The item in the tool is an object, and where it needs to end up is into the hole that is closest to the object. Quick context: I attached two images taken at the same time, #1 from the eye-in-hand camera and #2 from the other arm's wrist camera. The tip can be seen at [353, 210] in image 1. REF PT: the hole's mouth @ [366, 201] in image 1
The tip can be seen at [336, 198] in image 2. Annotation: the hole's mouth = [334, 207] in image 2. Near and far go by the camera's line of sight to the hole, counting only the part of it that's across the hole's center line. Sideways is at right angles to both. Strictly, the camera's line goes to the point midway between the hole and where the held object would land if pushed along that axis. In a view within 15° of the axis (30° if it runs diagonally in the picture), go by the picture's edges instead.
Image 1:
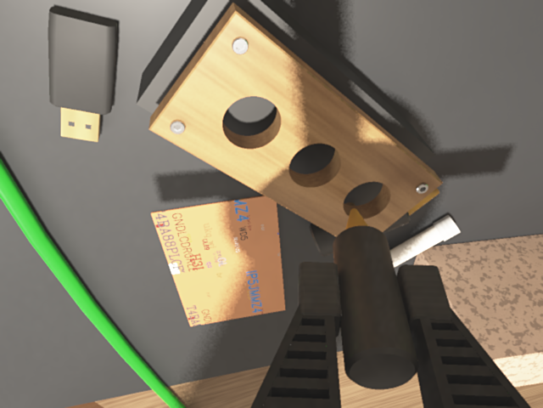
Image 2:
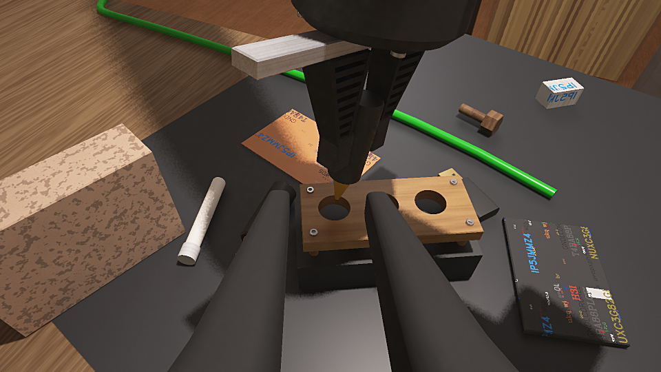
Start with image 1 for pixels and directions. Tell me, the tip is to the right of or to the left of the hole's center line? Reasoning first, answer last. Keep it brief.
Tip at [353, 210], hole at [366, 201]
Gap along the axis ≈ 1.3 mm
Pushed straight in, it lands at [352, 208]
Its miss has a component of 15.9 px left
Scale that way ≈ 3.01 px/mm
Offset = 15.9 / 3.01 = 5.3 mm
So: Left

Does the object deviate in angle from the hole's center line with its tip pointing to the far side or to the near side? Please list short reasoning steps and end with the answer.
If it were straight, the object would be seen about 46° from end-on
It's seen about 39° from end-on
Its back end leans 46 - 39 = 7° to the near side, so its tip points to the far side
So: Far side

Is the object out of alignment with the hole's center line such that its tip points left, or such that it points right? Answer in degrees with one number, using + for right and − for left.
9
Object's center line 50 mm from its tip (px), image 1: [375, 338]
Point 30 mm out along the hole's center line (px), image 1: [401, 268]
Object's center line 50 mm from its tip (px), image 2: [360, 116]
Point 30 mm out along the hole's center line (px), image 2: [336, 165]
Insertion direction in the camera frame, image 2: [-0.02, 0.67, 0.74]
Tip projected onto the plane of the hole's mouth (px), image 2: [336, 199]
